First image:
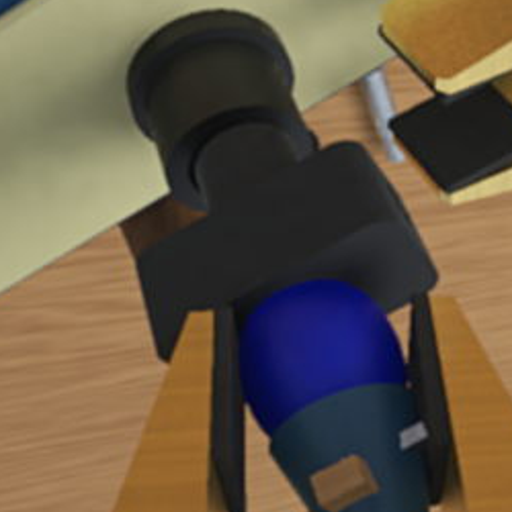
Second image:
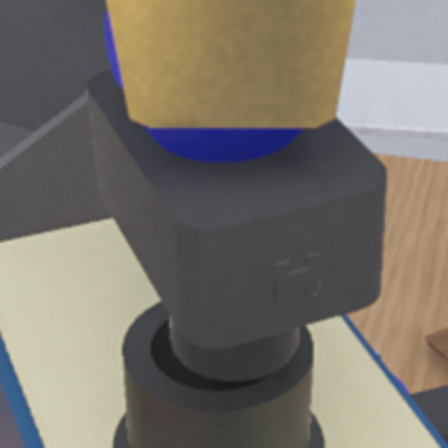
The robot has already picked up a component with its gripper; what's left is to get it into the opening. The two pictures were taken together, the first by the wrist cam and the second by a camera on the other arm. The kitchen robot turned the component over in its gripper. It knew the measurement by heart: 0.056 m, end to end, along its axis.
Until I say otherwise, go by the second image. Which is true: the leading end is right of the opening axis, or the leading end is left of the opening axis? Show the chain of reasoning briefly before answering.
Leading end at (235, 341), opening at (217, 346)
Gap along the axis ≈ 1.2 mm
Pushed straight in, it lands at (235, 349)
Its miss has a component of 17.8 px right
Scale that way ≈ 8.87 px/mm
Offset = 17.8 / 8.87 = 2.0 mm
So: Right
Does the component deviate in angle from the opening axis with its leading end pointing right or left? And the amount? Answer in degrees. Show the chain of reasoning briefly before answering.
Leading end at (235, 341)
20 mm back along its center line: (229, 188)
If it were straight, that would be at (236, 188)
The difference has a component of 6.9 px left
At about 9.85 px/mm, that's 6.9 / 9.85 = 0.7 mm
Its tail end leans asin(0.7 / 20) = 2° that way, so its leading end points right
So: Right, 2 degrees
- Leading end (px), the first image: (244, 157)
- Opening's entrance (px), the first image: (239, 162)
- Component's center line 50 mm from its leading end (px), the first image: (364, 484)
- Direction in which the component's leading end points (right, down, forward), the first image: [-0.30, -0.73, 0.61]
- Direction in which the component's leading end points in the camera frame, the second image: [0.05, 0.78, 0.62]
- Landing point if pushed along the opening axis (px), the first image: (241, 152)
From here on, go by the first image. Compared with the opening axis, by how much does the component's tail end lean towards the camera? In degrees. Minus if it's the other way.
-2
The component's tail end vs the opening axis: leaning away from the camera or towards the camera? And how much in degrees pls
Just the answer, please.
Away, 2 degrees
